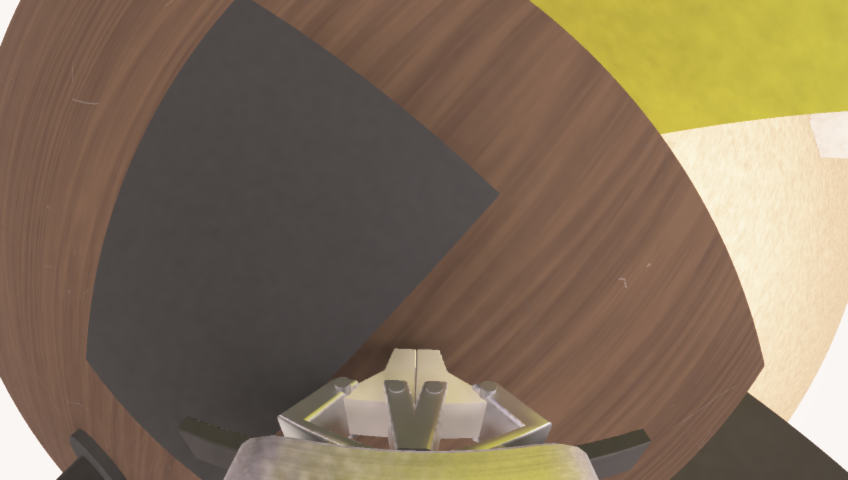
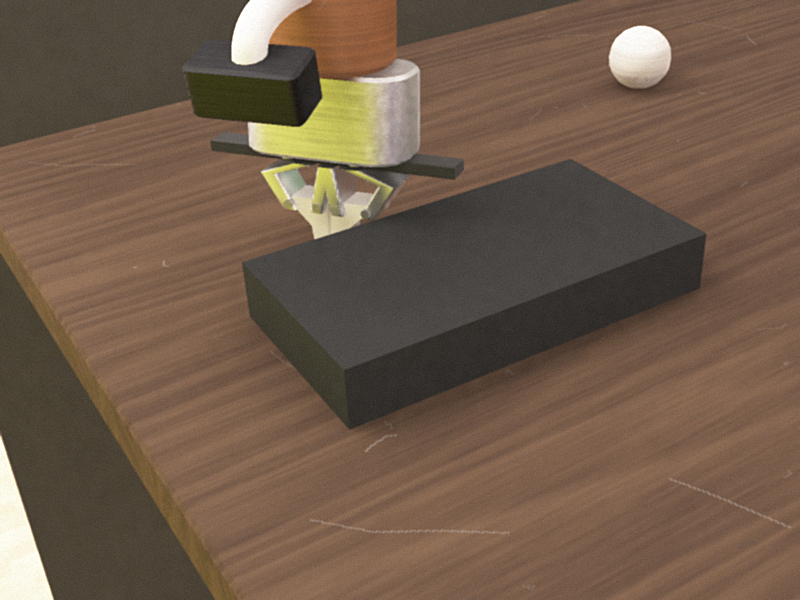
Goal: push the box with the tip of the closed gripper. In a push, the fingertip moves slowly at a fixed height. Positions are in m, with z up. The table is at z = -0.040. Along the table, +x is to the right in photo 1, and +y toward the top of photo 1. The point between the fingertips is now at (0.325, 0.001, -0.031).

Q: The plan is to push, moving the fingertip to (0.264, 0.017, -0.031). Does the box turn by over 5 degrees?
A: No

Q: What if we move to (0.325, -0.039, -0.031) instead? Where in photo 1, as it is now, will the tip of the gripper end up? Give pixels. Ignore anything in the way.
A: (417, 444)

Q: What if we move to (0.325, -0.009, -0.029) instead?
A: (416, 394)
